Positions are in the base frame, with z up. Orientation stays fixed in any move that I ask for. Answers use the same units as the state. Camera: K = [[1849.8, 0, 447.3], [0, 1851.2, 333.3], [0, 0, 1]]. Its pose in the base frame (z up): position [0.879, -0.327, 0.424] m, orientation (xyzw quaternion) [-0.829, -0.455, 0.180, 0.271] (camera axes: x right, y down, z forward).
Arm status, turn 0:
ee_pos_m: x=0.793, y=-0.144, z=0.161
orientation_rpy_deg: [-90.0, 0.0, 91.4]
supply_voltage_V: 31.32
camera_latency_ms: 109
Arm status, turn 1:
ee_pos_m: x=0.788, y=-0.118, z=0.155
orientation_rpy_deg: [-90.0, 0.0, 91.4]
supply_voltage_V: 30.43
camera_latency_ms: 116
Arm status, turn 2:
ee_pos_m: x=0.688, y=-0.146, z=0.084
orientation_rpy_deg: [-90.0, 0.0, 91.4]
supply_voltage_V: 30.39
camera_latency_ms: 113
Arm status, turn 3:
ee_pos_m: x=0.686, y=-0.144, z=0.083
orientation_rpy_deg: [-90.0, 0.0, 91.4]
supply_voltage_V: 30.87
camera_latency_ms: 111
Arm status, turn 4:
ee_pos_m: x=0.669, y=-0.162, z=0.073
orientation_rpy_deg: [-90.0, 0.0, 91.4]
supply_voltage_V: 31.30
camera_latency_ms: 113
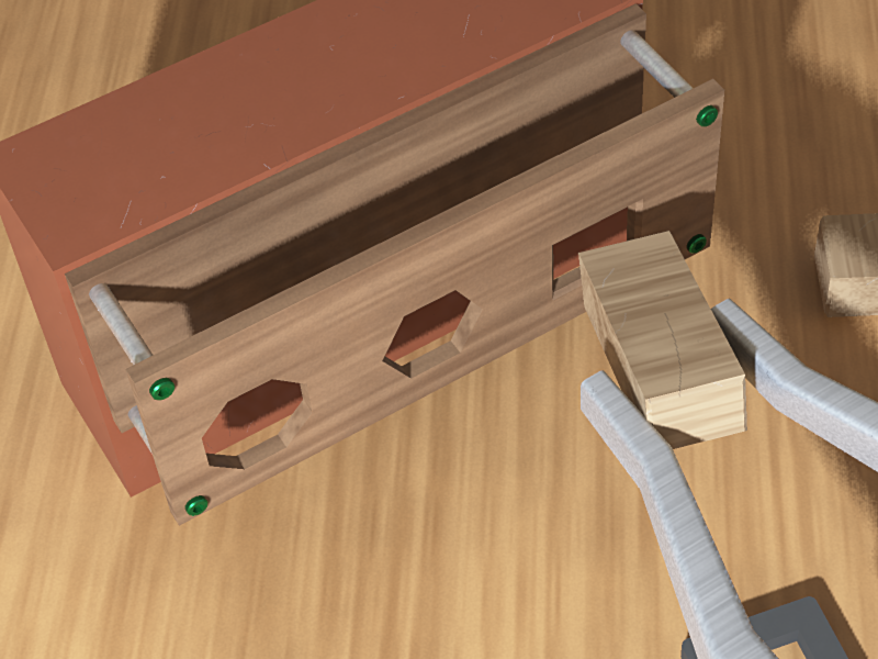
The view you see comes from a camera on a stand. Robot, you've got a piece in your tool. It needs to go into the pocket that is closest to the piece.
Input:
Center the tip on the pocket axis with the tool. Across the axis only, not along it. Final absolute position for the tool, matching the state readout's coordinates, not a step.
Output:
x=0.669, y=-0.161, z=0.066
